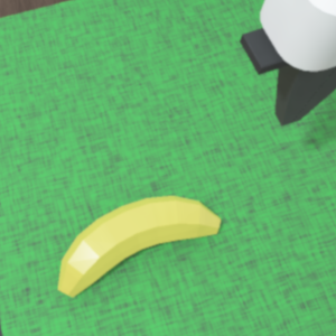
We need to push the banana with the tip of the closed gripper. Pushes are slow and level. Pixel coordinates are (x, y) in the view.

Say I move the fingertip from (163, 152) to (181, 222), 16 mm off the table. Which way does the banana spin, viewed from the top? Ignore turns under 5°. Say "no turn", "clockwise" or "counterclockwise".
clockwise
